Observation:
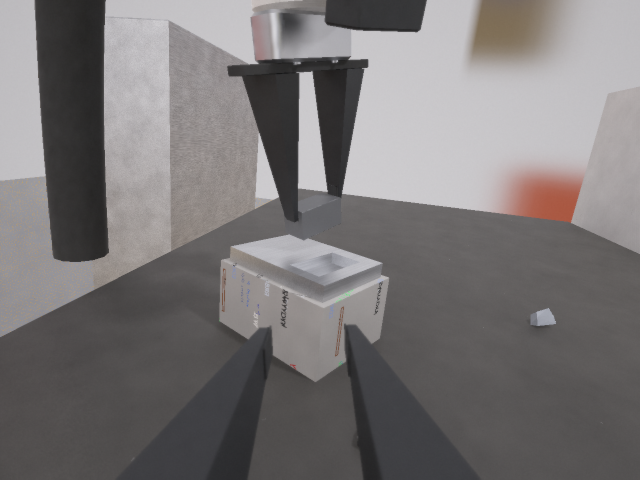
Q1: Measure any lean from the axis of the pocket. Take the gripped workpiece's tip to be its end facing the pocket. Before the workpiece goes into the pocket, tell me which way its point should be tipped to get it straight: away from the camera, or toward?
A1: Toward

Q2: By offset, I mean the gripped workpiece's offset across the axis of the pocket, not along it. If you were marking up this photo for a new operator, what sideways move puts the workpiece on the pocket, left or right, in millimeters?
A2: Right, 11.8 mm

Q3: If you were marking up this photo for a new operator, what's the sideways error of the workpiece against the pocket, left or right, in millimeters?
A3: Left, 11.8 mm

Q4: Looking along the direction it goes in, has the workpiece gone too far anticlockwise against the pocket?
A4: No

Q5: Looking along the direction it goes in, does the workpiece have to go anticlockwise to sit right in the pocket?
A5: Yes

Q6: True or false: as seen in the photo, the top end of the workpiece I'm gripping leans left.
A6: True

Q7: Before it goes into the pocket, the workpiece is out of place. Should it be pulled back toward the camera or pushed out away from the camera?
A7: Pulled back

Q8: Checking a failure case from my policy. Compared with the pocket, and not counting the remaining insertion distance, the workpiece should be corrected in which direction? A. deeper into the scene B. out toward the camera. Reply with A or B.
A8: B

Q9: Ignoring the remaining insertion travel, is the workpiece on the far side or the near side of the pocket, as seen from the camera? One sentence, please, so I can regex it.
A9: It is on the far side.
